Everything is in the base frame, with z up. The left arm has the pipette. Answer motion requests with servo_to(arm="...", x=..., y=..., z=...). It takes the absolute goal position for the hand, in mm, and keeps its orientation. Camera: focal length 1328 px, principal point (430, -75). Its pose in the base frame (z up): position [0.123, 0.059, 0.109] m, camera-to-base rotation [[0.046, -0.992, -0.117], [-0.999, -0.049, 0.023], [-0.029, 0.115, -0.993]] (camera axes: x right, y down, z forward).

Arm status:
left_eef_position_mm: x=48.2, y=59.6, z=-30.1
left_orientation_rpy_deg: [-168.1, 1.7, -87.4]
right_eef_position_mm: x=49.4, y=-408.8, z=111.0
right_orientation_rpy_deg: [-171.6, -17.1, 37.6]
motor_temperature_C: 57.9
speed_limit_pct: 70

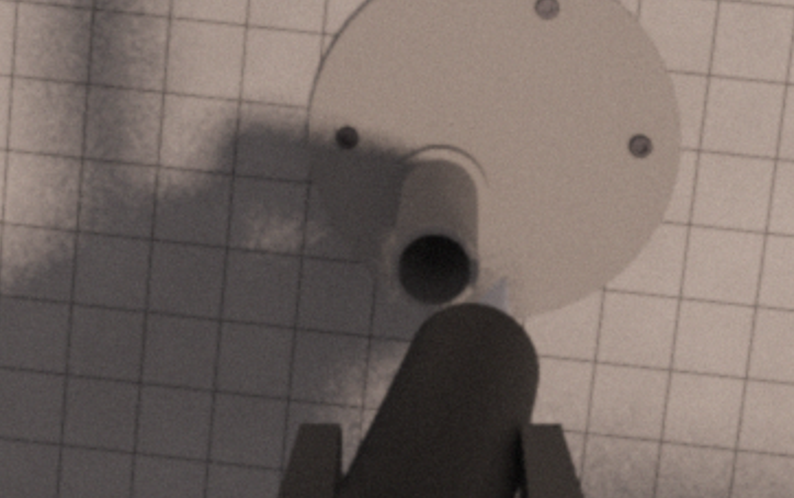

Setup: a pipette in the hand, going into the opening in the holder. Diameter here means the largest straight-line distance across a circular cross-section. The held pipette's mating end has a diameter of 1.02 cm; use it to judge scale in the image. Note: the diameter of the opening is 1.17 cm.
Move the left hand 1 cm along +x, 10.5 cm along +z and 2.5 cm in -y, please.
servo_to(arm="left", x=58.2, y=34.6, z=74.9)

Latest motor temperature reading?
57.9 C
